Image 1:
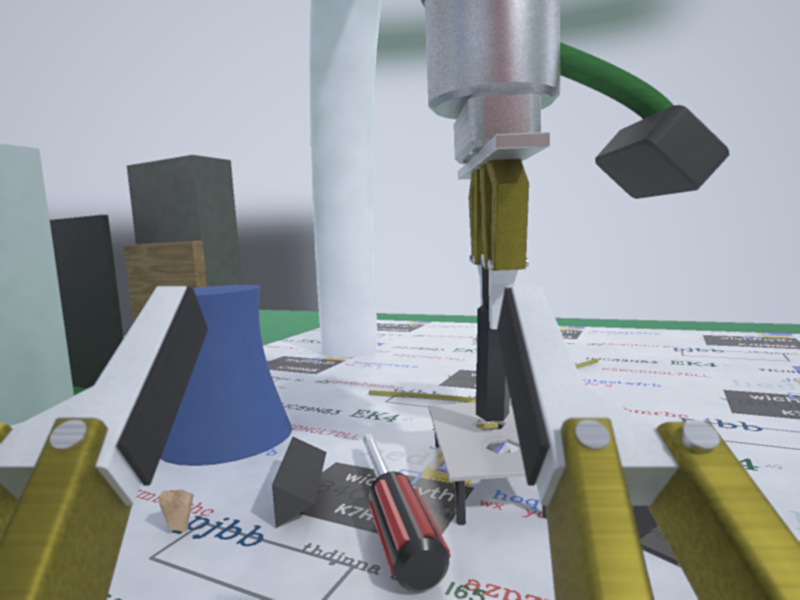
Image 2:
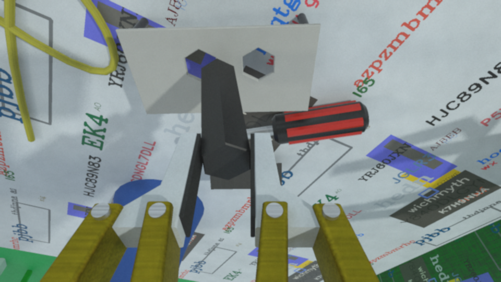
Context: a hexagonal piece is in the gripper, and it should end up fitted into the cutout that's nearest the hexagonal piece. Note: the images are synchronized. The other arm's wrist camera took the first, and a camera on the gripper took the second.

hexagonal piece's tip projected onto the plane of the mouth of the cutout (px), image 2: (219, 66)
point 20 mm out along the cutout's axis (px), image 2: (196, 85)
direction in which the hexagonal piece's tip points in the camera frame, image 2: [-0.14, -0.67, 0.73]
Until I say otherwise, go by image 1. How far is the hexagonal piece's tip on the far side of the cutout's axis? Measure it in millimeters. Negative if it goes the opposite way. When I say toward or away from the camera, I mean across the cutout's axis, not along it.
-10.2
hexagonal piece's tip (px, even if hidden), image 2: (218, 75)
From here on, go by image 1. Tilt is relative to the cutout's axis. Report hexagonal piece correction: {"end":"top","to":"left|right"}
{"end":"top","to":"left"}
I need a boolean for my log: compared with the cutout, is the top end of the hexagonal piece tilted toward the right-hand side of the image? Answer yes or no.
yes
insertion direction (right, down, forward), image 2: [0.00, -0.69, 0.72]
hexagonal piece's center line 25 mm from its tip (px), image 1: (493, 374)
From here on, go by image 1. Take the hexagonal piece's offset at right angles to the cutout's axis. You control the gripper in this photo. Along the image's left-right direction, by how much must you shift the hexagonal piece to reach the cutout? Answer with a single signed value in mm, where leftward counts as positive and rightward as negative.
+1.9 mm
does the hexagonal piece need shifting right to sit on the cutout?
no
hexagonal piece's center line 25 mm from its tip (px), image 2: (220, 101)
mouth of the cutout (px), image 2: (201, 66)
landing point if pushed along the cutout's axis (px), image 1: (492, 430)
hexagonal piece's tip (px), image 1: (492, 414)
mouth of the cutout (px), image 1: (489, 424)
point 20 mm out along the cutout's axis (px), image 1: (488, 392)
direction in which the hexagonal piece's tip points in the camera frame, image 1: [0.02, 0.96, 0.26]
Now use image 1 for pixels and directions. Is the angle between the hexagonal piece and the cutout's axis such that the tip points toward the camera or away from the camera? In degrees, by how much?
away, 7°
